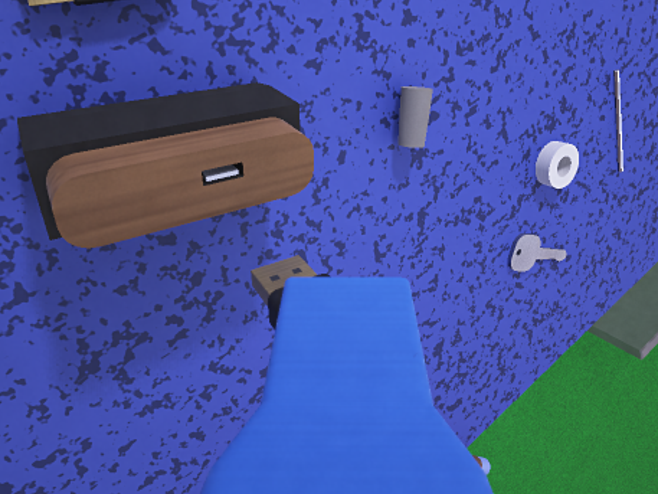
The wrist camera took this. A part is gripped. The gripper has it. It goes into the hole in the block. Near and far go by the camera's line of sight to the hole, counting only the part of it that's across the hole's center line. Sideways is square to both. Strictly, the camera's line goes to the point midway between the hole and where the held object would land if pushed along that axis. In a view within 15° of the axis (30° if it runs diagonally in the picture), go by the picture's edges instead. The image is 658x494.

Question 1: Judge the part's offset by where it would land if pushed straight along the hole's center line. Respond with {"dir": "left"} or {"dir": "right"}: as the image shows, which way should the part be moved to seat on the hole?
{"dir": "right"}
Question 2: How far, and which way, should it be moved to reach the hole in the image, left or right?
5.8 mm right
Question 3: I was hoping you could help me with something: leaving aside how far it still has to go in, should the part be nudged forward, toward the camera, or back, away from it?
forward
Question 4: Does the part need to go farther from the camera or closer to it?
Closer to the camera, by 2.5 mm.
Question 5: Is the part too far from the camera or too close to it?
Too far from the camera, by 2.5 mm.
